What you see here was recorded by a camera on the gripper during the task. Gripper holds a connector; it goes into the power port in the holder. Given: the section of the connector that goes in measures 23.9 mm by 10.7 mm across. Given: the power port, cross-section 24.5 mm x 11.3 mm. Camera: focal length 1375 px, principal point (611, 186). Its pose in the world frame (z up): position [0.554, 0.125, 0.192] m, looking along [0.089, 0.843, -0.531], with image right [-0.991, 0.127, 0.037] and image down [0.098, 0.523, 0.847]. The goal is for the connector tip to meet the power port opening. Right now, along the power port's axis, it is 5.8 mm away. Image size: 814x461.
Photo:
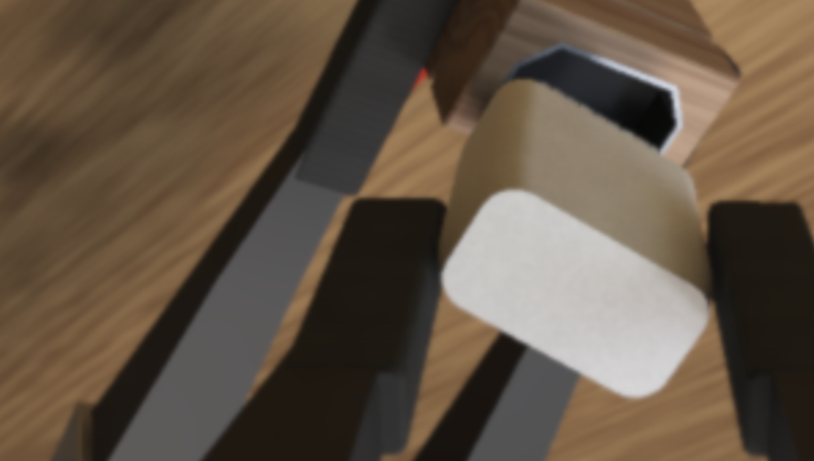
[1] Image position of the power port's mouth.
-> (595, 104)
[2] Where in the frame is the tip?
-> (578, 149)
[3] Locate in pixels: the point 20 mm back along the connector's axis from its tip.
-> (577, 210)
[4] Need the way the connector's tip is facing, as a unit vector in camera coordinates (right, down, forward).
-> [-0.02, -0.36, 0.93]
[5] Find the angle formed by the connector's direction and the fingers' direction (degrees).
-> 0°
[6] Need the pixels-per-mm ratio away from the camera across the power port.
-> 6.2
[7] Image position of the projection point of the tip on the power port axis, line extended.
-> (607, 130)
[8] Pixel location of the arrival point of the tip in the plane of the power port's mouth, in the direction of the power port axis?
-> (566, 123)
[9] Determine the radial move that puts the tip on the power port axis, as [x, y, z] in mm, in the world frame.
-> [-4.0, -1.3, -1.6]
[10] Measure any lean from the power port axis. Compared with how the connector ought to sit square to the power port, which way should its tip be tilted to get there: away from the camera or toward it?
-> Toward it
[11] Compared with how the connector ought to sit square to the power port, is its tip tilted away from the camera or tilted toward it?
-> Away from the camera
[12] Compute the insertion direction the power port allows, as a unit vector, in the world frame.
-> [0.27, 0.30, -0.92]
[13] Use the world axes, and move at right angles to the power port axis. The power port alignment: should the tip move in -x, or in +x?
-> -x
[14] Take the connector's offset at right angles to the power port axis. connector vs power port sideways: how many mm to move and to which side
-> 4.4 mm, right
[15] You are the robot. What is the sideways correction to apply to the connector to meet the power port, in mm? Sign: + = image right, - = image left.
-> +4.4 mm
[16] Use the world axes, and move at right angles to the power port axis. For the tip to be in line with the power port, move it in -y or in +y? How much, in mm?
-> -y, 1.3 mm
